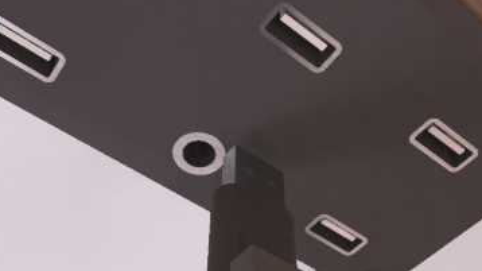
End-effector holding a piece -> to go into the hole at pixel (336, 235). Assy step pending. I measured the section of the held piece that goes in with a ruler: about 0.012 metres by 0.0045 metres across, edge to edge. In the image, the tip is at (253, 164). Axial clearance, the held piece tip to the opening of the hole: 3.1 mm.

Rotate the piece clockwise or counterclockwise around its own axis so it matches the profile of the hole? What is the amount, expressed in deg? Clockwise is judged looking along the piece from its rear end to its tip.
Counterclockwise, 0.6 degrees
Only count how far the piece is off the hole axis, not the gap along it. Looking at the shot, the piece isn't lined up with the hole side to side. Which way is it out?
Left
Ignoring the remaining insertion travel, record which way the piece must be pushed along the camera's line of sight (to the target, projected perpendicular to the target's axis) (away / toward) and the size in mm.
Away, 24.7 mm
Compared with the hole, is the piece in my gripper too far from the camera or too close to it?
It's too close to the camera.
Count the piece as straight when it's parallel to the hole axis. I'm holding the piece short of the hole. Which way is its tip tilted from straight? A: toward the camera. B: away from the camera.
A
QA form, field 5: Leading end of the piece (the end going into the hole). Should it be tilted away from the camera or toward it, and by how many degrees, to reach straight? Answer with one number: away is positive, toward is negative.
3.4°
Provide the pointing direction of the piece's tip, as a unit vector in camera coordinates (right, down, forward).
[0.00, -0.74, 0.68]
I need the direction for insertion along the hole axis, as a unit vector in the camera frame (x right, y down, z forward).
[-0.01, -0.69, 0.72]
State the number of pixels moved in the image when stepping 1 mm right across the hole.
4.5
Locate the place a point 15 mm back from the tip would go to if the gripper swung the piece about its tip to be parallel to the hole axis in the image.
(254, 216)
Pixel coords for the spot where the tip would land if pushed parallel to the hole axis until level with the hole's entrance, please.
(253, 155)
